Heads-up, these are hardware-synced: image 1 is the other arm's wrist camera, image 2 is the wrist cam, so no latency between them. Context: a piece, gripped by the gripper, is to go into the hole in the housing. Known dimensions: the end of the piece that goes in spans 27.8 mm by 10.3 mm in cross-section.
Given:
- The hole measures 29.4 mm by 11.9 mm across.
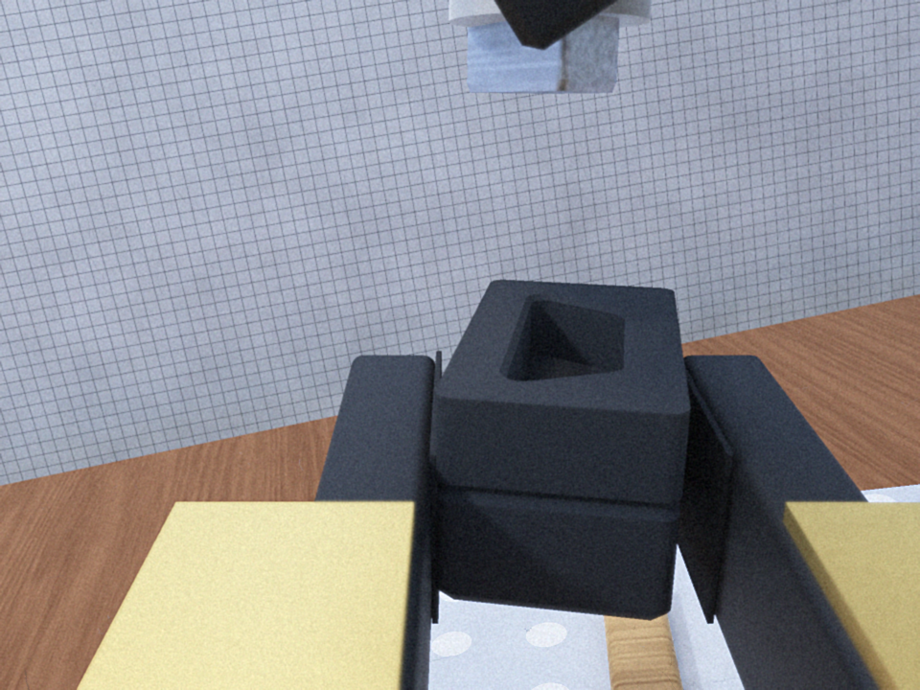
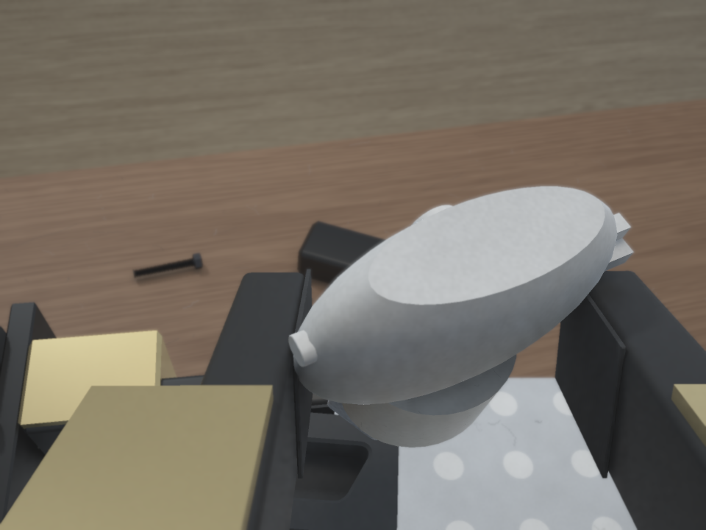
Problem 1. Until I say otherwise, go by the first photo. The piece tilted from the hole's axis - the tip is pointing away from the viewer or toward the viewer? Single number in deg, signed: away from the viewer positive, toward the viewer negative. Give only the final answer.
-6
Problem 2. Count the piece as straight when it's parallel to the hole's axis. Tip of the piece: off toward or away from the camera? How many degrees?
Toward, 6°
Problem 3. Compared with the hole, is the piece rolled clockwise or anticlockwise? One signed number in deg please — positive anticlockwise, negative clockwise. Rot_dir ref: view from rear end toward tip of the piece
31
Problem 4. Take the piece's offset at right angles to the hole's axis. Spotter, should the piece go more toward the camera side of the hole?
Yes
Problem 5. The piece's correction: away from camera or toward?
Toward the camera.
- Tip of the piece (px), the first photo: [544, 92]
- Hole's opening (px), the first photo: [572, 333]
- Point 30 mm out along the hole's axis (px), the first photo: [585, 60]
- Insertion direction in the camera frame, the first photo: [-0.01, 0.94, 0.34]
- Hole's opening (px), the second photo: [297, 467]
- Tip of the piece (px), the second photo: [404, 399]
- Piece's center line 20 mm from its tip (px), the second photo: [433, 348]
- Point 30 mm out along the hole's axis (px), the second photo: [298, 409]
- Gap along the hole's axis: 25.0 mm
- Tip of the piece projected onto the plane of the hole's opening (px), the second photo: [389, 447]
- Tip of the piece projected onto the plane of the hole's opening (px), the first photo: [537, 285]
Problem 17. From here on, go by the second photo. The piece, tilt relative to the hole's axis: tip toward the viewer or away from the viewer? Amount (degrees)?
Toward, 1°
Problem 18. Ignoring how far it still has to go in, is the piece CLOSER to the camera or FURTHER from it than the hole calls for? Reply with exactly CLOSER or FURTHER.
FURTHER
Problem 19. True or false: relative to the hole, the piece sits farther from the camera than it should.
True
